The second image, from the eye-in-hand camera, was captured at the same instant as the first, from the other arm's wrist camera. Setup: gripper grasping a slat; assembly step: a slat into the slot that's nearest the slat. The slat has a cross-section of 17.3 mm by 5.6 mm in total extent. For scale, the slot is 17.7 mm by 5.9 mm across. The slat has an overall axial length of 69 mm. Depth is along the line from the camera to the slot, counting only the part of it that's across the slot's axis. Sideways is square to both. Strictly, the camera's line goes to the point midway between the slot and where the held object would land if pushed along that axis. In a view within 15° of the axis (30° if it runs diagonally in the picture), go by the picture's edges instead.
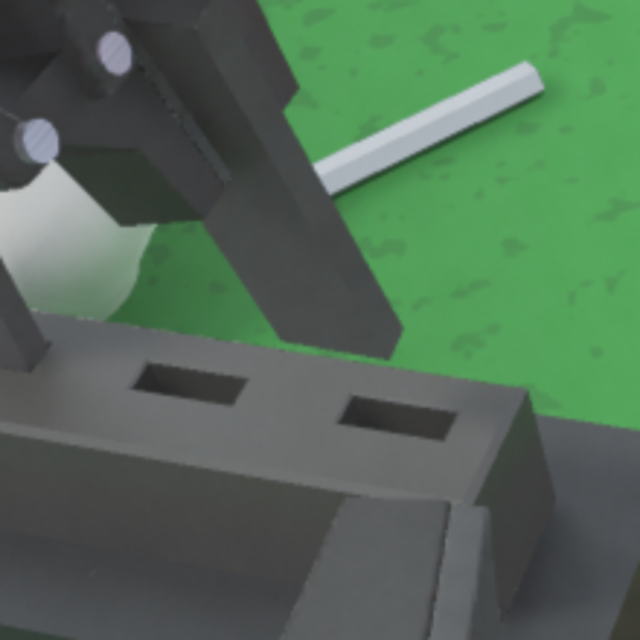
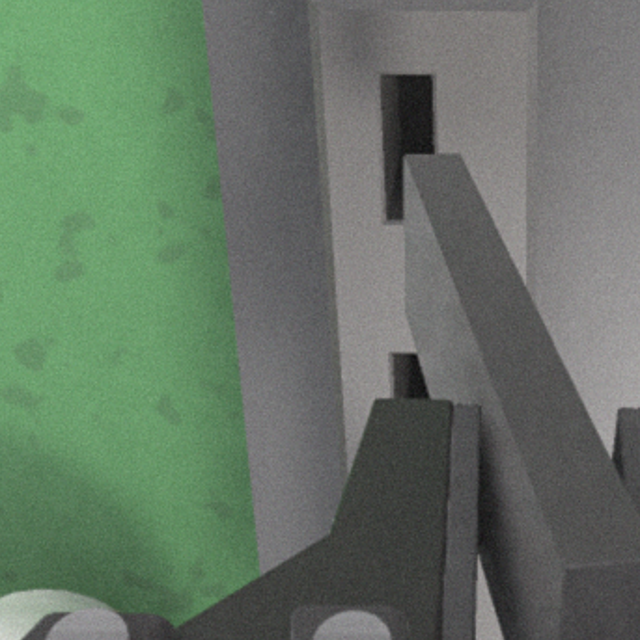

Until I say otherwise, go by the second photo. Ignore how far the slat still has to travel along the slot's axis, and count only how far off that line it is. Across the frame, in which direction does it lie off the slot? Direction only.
right

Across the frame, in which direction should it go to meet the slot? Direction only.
left

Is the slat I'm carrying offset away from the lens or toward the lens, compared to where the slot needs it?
It's offset away from the lens.

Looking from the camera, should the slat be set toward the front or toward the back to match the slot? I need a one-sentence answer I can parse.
It should be set toward the front.

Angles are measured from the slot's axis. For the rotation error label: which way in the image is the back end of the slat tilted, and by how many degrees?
Right, 11.0°

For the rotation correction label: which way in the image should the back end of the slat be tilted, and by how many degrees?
Left, 11.0°

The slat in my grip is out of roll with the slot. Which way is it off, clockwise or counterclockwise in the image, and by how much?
Clockwise, by 1.8°.

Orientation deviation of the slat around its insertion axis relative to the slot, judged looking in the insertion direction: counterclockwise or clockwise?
clockwise
